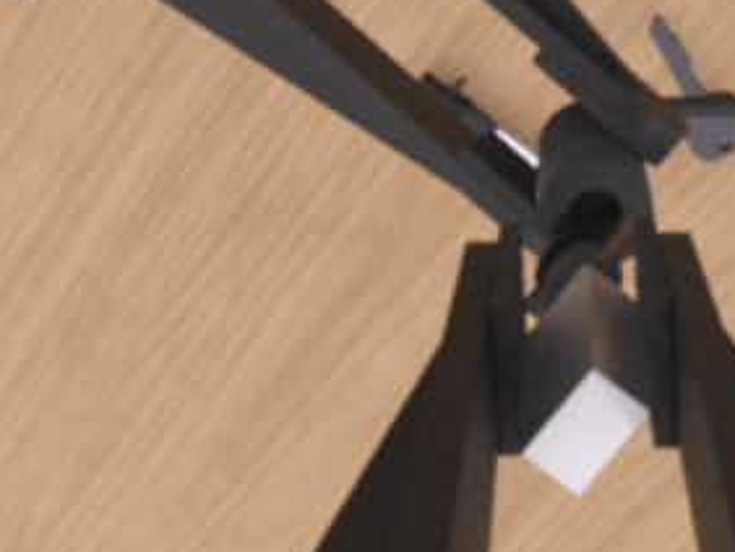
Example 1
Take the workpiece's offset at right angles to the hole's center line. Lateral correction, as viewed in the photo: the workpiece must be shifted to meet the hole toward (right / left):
Right

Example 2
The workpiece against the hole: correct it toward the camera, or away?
toward the camera

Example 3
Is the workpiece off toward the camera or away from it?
away

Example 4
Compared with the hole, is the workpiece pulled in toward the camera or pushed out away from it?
Pushed out

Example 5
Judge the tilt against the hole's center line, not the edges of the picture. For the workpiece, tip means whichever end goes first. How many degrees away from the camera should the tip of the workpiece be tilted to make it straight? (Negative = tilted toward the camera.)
-7.6°
